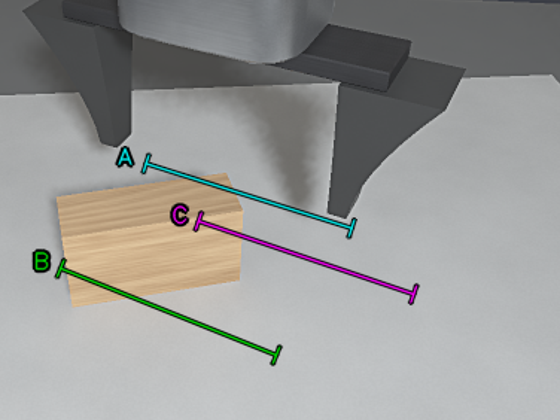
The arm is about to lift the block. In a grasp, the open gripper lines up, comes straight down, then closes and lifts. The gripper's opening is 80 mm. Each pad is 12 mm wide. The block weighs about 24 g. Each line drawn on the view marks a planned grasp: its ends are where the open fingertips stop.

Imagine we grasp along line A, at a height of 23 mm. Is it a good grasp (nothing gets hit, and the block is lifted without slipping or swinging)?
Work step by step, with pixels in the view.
Open fingertips: (146, 163) and (351, 228)
Way in: clear.
The fingers overlap it by 9 mm from their tips.
They meet a corner or a slope.
That's too steep for friction to hold.
Answer: No
